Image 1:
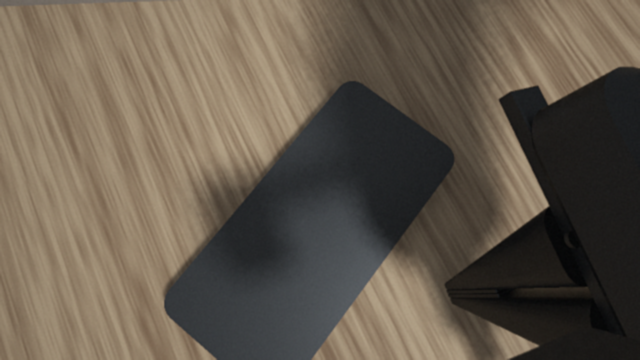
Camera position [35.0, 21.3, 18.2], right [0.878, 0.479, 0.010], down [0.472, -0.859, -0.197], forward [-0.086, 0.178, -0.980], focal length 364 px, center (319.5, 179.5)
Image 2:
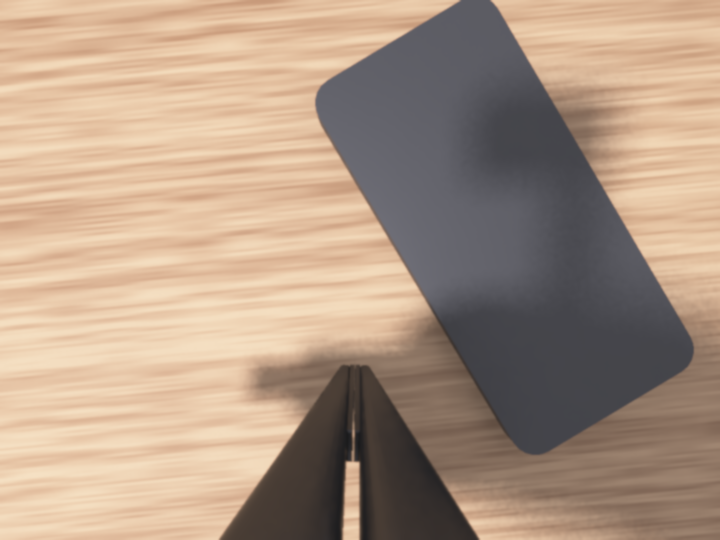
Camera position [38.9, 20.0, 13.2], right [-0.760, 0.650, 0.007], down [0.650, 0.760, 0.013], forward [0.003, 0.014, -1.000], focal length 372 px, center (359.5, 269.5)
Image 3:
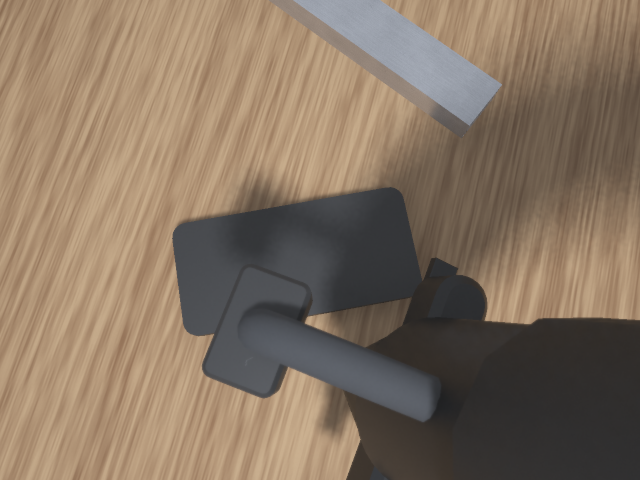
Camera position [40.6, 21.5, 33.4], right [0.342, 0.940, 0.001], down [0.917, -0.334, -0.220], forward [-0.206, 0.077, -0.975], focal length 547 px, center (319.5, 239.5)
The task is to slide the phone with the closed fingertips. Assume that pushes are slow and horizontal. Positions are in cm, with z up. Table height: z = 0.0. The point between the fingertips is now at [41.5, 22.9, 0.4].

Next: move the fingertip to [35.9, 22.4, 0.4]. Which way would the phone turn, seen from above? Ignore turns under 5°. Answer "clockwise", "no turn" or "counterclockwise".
no turn

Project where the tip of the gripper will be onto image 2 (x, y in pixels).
[468, 260]
